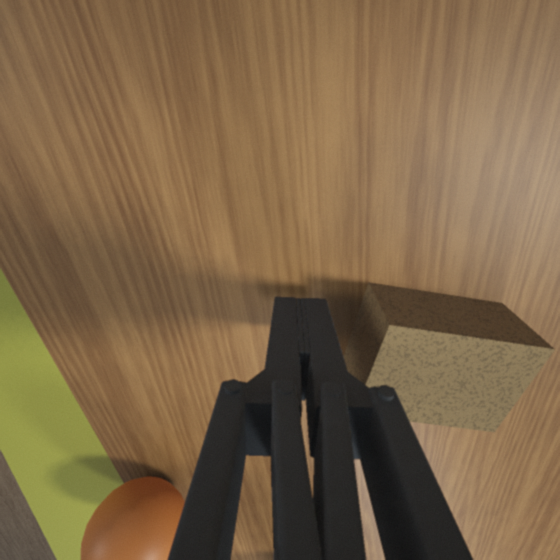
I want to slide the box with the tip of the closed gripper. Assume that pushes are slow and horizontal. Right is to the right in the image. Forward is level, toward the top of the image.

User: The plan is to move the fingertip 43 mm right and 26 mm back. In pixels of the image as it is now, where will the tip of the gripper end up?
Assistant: (384, 363)

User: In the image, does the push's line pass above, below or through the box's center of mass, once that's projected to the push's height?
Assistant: Below it

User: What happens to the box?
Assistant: It slides, and turns counterclockwise by about 15° (seen from above).

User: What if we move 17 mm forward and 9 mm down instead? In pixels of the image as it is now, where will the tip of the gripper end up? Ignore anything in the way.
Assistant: (299, 276)
